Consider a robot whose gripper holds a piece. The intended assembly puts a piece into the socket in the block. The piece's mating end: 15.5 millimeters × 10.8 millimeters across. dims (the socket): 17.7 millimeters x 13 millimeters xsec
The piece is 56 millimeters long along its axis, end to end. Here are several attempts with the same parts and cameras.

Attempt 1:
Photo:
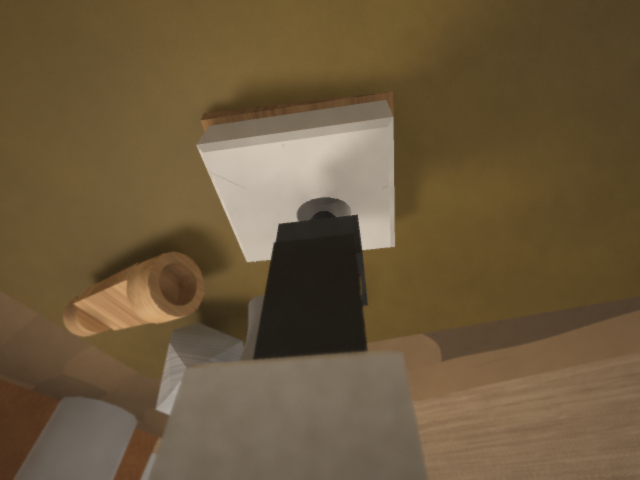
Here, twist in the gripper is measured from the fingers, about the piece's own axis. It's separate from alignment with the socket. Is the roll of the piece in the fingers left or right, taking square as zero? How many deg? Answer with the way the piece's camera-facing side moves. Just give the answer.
0 degrees
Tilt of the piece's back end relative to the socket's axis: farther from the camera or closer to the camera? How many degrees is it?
0 degrees
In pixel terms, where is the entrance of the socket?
(323, 214)
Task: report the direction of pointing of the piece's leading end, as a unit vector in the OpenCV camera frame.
[0.00, -0.64, 0.77]
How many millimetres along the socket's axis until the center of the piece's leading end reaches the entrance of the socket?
1.3 mm

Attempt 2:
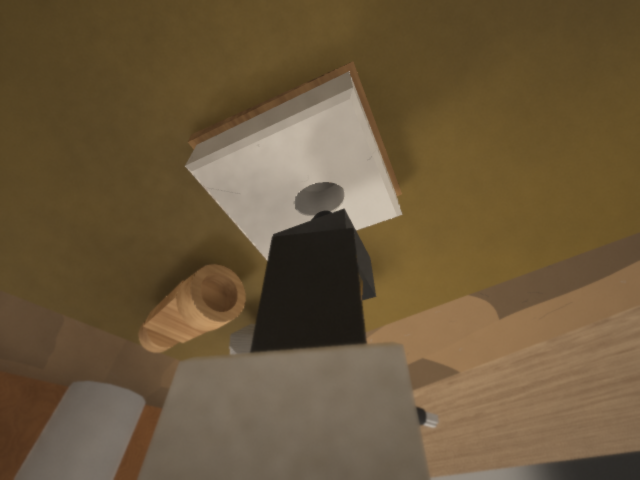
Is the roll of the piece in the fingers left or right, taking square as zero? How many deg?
left, 16 degrees
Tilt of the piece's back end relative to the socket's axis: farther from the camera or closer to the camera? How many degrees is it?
closer, 2 degrees
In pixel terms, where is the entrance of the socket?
(319, 199)
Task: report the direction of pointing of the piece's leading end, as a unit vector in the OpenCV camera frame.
[0.00, -0.64, 0.77]
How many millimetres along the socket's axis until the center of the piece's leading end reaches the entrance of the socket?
5.9 mm

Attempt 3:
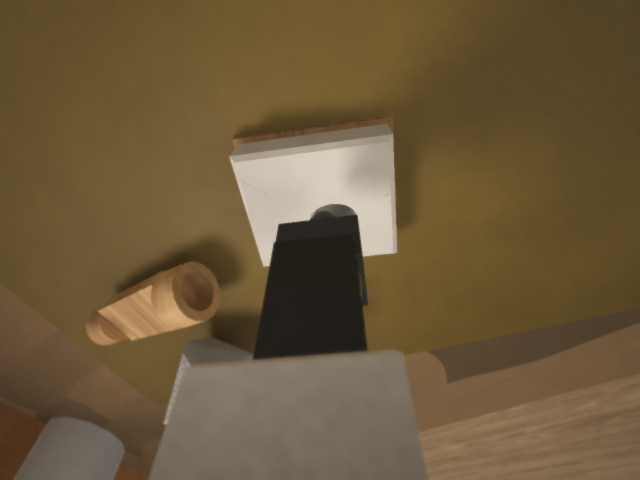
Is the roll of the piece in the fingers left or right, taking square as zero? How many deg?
0 degrees
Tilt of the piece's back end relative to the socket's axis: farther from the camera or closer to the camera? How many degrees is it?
farther, 8 degrees
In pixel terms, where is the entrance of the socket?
(333, 219)
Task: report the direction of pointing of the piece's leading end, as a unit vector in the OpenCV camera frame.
[0.00, -0.64, 0.77]
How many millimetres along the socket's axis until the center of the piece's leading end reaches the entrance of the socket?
13.7 mm
